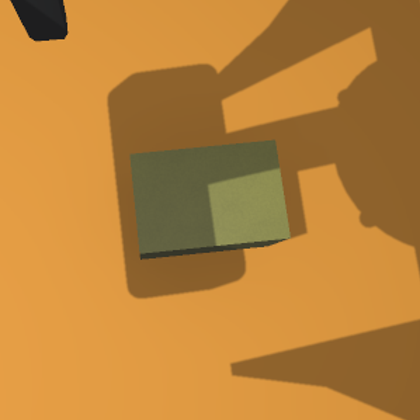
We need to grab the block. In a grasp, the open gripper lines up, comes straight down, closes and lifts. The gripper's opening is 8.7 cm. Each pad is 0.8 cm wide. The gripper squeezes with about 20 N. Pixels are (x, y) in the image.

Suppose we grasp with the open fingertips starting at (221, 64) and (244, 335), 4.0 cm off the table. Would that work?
No.
